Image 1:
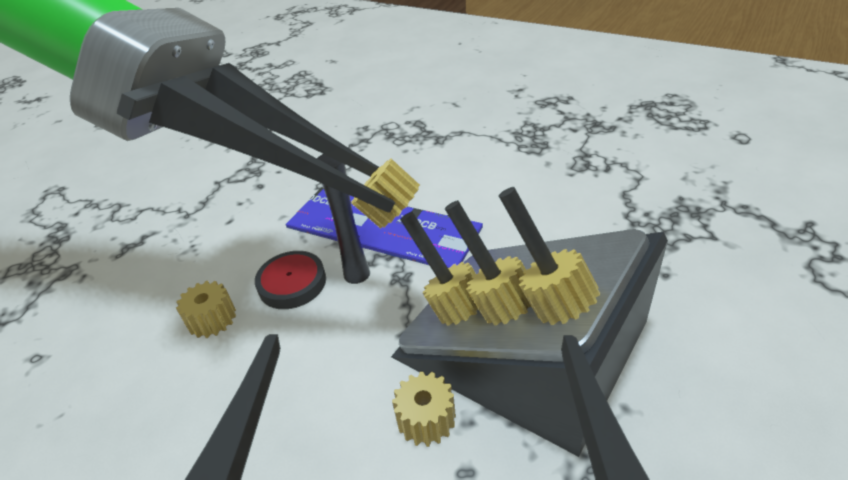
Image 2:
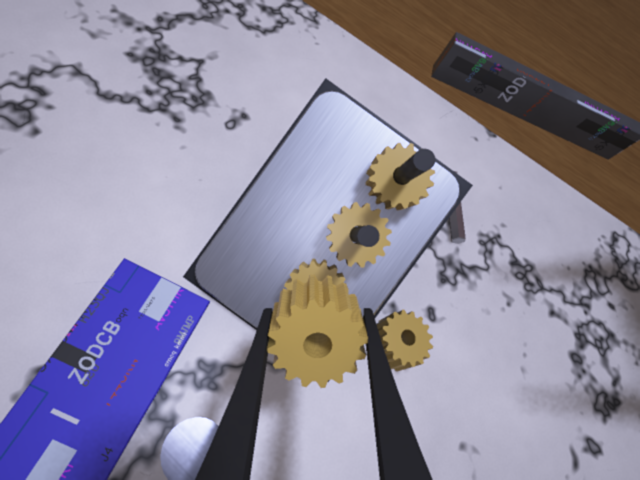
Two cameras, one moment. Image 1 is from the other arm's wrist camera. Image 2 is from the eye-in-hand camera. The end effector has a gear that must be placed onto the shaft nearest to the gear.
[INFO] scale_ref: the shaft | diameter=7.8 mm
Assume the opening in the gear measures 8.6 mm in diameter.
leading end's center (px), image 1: x=399, y=206
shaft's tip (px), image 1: x=406, y=215
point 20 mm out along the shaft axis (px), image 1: x=385, y=182
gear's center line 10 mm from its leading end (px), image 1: x=384, y=192
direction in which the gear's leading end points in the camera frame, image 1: [0.72, 0.64, 0.26]
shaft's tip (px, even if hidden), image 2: x=313, y=311
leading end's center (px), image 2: x=316, y=315
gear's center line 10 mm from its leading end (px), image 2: x=317, y=330
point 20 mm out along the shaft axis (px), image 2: x=311, y=324
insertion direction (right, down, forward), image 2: [0.01, -0.02, 1.00]
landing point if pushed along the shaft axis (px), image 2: x=317, y=311
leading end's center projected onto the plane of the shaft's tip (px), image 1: x=406, y=216

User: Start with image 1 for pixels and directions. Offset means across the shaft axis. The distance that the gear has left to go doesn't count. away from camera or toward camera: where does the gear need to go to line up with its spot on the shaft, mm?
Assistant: away from camera, 1.3 mm

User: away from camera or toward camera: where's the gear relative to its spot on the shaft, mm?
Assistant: toward camera, 1.3 mm
